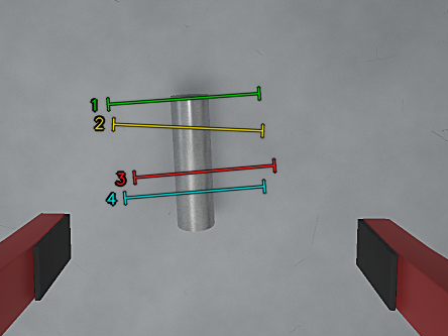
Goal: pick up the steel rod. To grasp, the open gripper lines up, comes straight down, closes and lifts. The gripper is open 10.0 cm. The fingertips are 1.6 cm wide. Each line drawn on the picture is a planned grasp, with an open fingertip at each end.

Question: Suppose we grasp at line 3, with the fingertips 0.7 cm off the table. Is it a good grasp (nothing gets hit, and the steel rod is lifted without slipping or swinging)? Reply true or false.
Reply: true
